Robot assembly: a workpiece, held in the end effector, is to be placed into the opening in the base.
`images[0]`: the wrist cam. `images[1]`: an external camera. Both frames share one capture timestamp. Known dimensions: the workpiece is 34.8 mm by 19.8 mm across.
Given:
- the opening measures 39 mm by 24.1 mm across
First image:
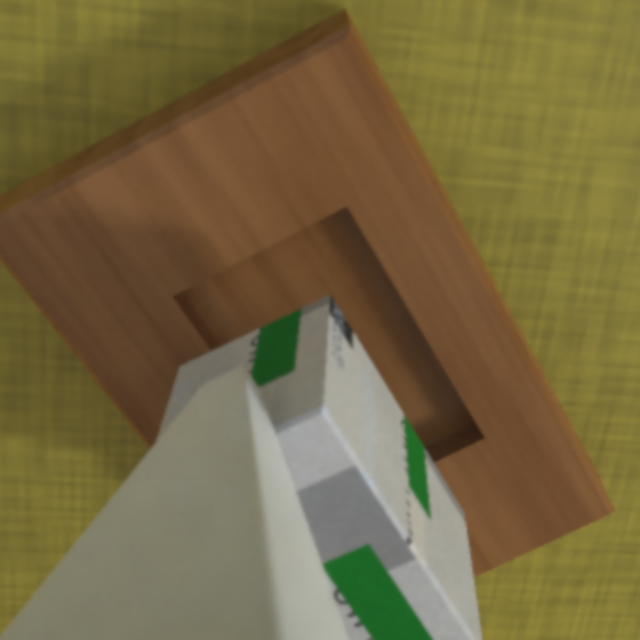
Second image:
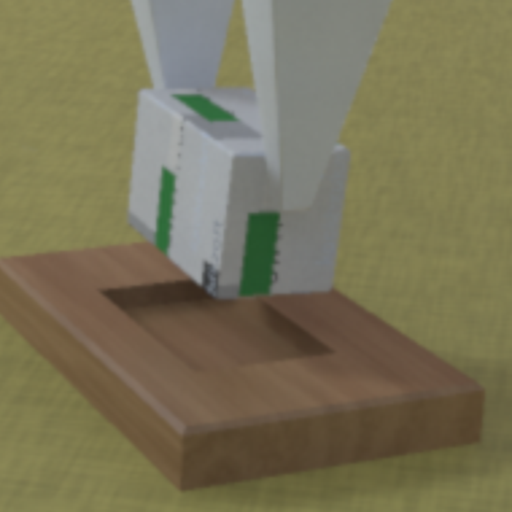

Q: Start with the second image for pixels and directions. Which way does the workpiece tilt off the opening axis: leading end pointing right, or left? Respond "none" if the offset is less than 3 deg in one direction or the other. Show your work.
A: Leading end at (225, 257)
20 mm back along its center line: (239, 137)
If it were straight, that would be at (231, 135)
The difference has a component of 8.5 px right
At about 6.41 px/mm, that's 8.5 / 6.41 = 1.3 mm
Its back end leans asin(1.3 / 20) = 4° that way, so its leading end points left
So: left
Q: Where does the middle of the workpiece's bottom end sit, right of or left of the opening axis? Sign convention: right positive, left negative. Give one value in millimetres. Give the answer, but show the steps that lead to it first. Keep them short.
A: Leading end at (225, 257), opening at (212, 320)
Gap along the axis ≈ 9.5 mm
Pushed straight in, it lands at (223, 312)
Its miss has a component of 10.3 px right
Scale that way ≈ 6.2 px/mm
Offset = 10.3 / 6.2 = 1.7 mm
So: 1.7
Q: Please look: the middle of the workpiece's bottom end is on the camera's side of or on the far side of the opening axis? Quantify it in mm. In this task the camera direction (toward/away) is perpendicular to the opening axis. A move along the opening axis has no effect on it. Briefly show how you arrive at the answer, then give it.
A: The second image: leading end at (225, 257), opening at (212, 320)
The first image: leading end at (327, 440), opening at (336, 371)
Let g be the gap along the axis, d the offset away from the second image's camera, and s the offset to the right in the second image
s ≈ 1.7 mm
In the second image it looks 10.1 mm out along the axis: 0.94 g + 0.35 d = 10.1
In the first image it looks 8.1 mm out along the axis: 0.54 g + 0.84 d - 0.02 s = 8.1
Solving: g = 9.4 mm, d = 3.6 mm
So: far side, 3.6 mm
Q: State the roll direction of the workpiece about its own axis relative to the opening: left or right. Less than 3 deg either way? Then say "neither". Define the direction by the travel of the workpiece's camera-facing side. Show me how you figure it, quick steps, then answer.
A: Across its leading end, its midline runs from (172, 260) to (278, 254)
Matched to the opening, that would run from (172, 260) to (278, 254)
So it's rolled about 0°
So: neither
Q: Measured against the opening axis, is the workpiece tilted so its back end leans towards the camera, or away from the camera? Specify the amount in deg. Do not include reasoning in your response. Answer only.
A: towards, 1 deg
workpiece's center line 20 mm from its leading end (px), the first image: (321, 556)
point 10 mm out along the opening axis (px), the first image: (340, 416)
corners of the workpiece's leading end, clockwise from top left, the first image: (185, 365), (328, 297), (459, 509), (326, 567)
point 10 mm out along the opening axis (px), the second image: (215, 261)
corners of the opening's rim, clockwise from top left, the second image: (97, 290), (227, 274), (337, 352), (195, 372)
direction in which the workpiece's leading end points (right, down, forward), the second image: [-0.09, 0.91, 0.41]
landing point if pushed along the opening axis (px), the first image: (325, 396)
